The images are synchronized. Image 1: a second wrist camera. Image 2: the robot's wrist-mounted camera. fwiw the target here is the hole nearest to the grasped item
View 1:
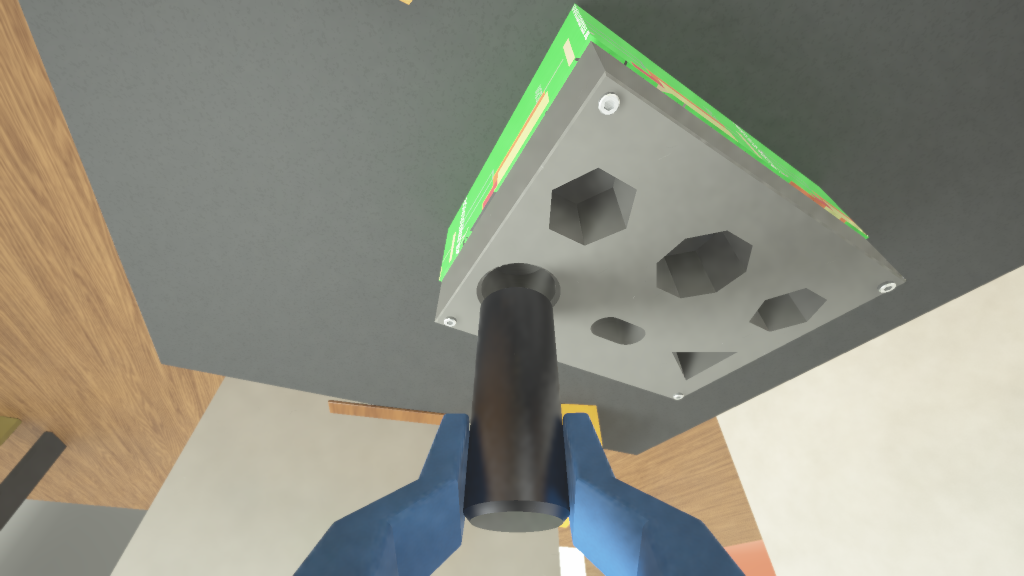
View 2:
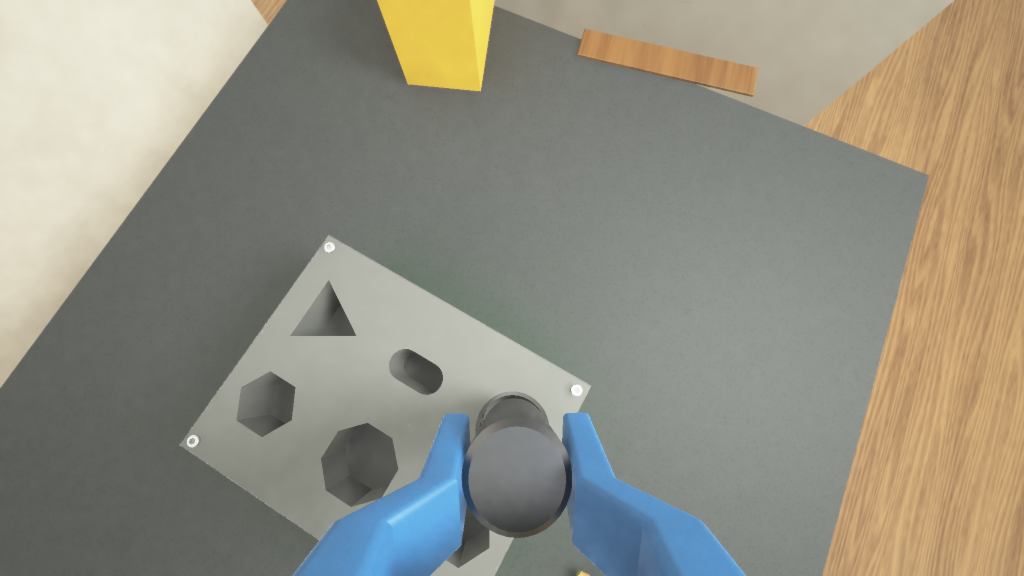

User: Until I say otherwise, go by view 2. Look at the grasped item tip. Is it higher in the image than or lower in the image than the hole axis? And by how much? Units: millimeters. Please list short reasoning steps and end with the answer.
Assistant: Leading end at (514, 431), hole at (512, 429)
Gap along the axis ≈ 7.6 mm
Pushed straight in, it lands at (514, 429)
Its miss has a component of 0.8 px toward the top of the picture
Scale that way ≈ 2.26 px/mm
Offset = 0.8 / 2.26 = 0.4 mm
Answer: higher, 0.4 mm
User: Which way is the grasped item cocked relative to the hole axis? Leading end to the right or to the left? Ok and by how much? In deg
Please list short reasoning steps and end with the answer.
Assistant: Leading end at (514, 431)
50 mm back along its center line: (515, 456)
If it were straight, that would be at (515, 456)
The difference has a component of 0.8 px to the right
At about 3.13 px/mm, that's 0.8 / 3.13 = 0.3 mm
Its tail end leans asin(0.3 / 50) = 0° that way
Answer: 0°
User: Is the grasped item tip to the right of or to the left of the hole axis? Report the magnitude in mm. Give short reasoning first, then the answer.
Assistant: Leading end at (514, 431), hole at (512, 429)
Gap along the axis ≈ 7.6 mm
Pushed straight in, it lands at (514, 429)
Its miss has a component of 2.0 px to the right
Scale that way ≈ 2.14 px/mm
Offset = 2.0 / 2.14 = 0.9 mm
Answer: right, 0.9 mm
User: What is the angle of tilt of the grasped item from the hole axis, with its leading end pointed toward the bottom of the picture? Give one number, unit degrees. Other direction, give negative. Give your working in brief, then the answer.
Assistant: Leading end at (514, 431)
50 mm back along its center line: (515, 456)
If it were straight, that would be at (515, 456)
The difference has a component of 0.0 px toward the top of the picture
At about 3.36 px/mm, that's 0.0 / 3.36 = 0.0 mm
Its tail end leans asin(0.0 / 50) = 0° that way
Answer: 0
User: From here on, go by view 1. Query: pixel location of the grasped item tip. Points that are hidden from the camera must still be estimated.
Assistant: (516, 308)
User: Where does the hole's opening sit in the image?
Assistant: (518, 293)
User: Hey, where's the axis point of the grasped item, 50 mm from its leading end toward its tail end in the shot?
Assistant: (516, 431)
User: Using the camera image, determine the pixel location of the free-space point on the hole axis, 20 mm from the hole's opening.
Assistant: (519, 332)
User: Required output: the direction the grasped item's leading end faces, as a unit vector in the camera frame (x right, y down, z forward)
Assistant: [0.01, -0.73, 0.68]
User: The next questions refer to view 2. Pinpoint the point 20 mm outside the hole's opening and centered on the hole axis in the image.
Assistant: (512, 437)
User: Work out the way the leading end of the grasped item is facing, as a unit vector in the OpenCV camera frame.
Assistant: [0.00, 0.21, 0.98]
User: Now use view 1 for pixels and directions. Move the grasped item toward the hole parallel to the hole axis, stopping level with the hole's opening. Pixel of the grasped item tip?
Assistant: (516, 293)
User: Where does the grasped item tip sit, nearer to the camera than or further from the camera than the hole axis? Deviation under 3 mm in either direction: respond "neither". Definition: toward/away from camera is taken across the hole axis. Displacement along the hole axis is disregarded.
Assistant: neither
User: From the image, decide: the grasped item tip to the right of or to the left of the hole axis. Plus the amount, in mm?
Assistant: left, 0.9 mm
